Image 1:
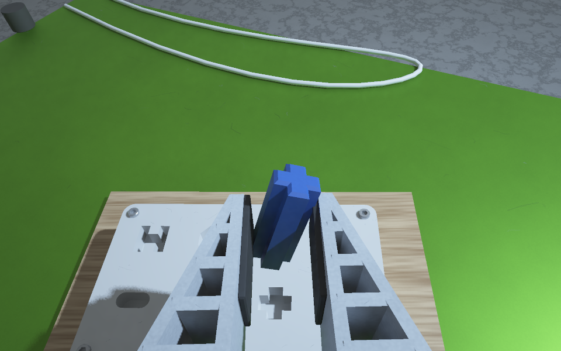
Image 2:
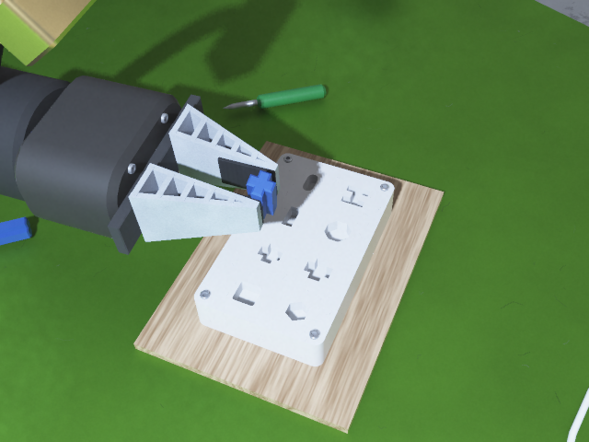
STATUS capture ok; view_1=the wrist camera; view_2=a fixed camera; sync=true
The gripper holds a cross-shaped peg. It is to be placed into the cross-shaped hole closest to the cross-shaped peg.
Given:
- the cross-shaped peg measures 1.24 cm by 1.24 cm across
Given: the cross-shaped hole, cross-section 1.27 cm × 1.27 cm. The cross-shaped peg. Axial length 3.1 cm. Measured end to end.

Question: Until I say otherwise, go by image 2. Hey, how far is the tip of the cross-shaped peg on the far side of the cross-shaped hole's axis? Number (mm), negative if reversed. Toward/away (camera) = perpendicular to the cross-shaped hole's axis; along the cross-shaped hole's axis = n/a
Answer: -0.5
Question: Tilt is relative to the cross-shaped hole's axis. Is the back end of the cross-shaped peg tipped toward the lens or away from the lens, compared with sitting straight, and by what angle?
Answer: Toward the lens, 20°
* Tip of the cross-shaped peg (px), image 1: [269, 253]
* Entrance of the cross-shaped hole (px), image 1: [274, 302]
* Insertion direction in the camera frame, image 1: [0.05, 0.65, 0.76]
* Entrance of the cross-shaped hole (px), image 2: [270, 253]
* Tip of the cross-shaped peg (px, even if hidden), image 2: [263, 207]
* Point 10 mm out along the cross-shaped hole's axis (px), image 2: [269, 241]
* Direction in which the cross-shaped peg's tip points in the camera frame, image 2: [-0.01, 0.33, 0.94]
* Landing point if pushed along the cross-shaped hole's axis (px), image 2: [268, 254]
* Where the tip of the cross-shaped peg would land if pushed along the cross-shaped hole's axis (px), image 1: [277, 304]
